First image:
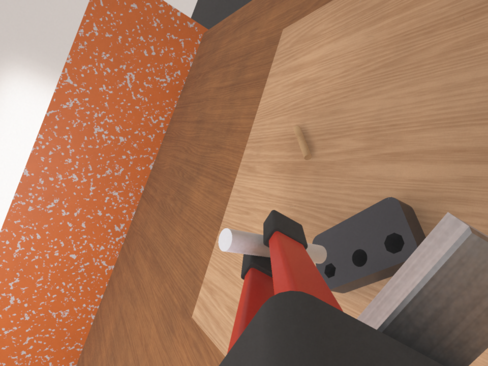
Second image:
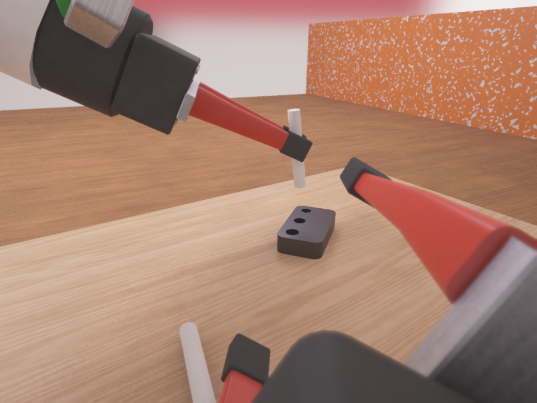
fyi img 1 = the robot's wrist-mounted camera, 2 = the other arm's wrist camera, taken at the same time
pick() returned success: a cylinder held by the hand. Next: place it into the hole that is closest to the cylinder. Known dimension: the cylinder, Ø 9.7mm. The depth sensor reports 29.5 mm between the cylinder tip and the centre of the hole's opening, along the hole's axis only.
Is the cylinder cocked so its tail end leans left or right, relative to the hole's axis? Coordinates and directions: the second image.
left

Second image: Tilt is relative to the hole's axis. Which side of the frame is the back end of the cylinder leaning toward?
Left

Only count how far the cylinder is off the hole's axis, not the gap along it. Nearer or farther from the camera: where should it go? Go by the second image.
nearer

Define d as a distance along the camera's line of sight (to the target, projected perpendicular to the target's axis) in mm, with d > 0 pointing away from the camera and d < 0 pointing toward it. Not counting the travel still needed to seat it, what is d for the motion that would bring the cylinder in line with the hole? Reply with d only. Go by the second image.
-5

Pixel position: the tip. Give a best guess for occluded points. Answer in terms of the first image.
x=319, y=254

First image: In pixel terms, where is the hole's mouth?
x=359, y=257

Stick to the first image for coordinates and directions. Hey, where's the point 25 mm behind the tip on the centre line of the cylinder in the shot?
x=287, y=249

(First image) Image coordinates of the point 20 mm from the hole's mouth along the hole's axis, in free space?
x=336, y=251

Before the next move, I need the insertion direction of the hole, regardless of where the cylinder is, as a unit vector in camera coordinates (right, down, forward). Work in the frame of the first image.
[0.81, 0.31, 0.50]

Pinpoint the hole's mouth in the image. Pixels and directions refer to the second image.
x=299, y=220

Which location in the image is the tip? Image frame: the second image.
x=300, y=186

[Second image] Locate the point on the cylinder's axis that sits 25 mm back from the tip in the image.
x=297, y=157

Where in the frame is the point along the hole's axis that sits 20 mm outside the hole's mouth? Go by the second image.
x=300, y=199

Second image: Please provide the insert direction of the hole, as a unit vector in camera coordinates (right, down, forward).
[-0.01, 0.92, 0.39]

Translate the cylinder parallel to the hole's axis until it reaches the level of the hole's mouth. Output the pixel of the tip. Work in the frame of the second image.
x=298, y=218

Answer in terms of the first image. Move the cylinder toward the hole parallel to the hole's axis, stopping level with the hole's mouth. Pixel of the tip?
x=353, y=264
